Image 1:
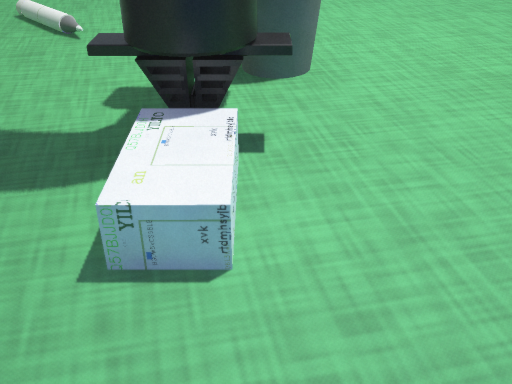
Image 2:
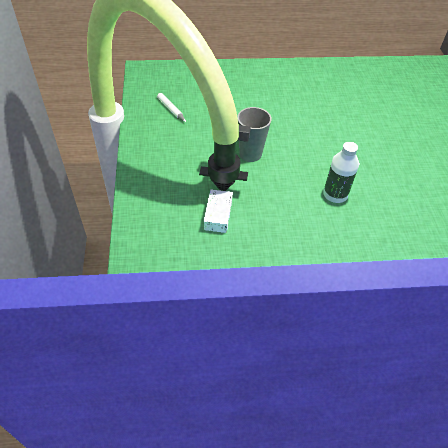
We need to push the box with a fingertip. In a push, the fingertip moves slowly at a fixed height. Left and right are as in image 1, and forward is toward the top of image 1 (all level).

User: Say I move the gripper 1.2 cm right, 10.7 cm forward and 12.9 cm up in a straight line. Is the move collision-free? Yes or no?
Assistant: Yes
